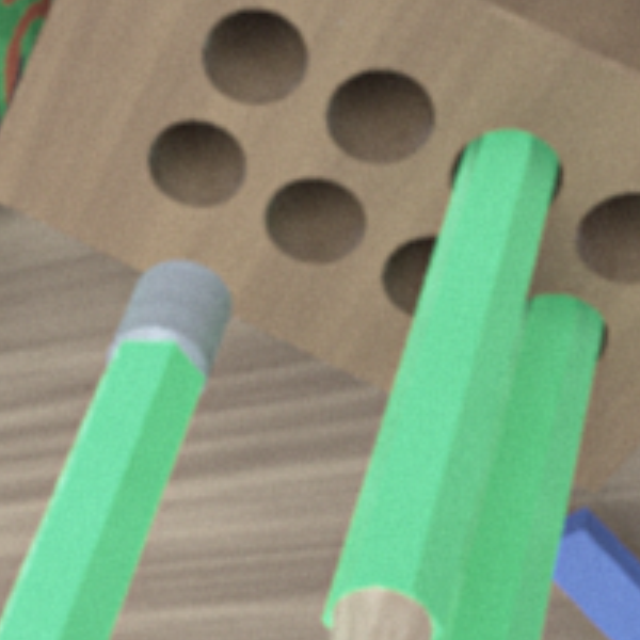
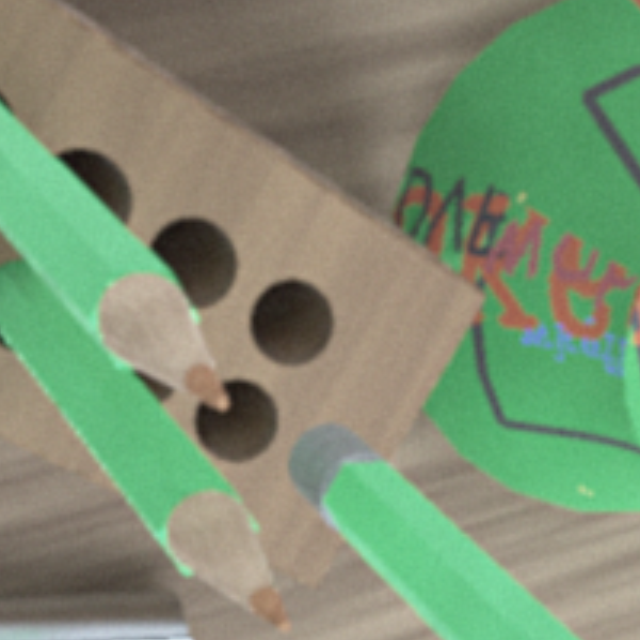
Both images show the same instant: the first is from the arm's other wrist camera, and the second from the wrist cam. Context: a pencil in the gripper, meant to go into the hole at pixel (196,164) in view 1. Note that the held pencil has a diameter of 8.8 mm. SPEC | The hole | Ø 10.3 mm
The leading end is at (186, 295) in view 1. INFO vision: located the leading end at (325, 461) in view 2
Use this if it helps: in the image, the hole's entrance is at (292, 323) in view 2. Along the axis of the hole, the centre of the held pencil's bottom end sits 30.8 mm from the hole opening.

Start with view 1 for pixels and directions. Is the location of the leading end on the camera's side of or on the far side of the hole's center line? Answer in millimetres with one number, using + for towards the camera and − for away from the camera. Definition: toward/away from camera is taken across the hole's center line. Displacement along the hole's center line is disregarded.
7.6
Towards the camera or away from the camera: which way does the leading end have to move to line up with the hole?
Away
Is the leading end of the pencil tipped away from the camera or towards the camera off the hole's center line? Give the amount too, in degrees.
Towards, 1.2 degrees
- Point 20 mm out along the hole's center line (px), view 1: (145, 273)
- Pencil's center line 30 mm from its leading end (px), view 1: (97, 518)
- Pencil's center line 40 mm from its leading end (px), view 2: (472, 604)
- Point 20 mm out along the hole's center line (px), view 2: (353, 379)
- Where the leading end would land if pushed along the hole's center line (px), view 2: (232, 366)
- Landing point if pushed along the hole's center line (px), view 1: (263, 118)
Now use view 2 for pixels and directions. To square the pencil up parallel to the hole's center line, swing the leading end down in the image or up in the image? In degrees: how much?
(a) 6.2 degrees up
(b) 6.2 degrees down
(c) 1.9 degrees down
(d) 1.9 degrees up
d
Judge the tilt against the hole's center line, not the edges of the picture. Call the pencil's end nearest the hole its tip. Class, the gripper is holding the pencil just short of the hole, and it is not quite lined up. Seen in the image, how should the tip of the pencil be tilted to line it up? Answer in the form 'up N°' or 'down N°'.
up 1.9°
